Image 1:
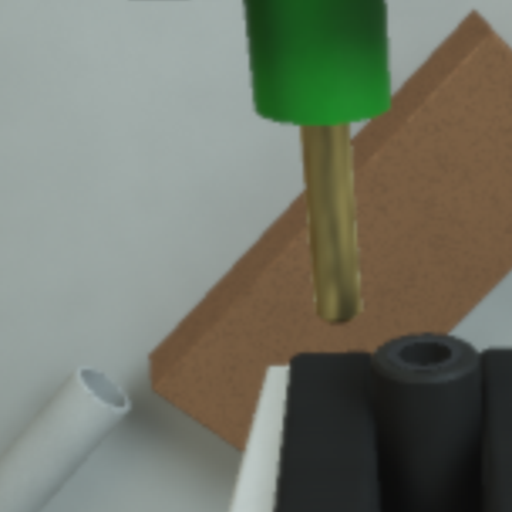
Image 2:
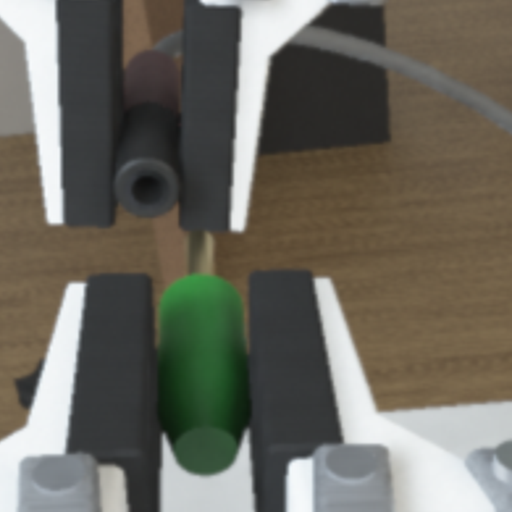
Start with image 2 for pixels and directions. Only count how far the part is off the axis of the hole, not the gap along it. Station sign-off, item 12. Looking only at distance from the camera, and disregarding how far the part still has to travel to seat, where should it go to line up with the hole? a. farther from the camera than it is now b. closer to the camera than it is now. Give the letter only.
b
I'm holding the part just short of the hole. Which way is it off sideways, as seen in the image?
Right.
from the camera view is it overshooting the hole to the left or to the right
to the right
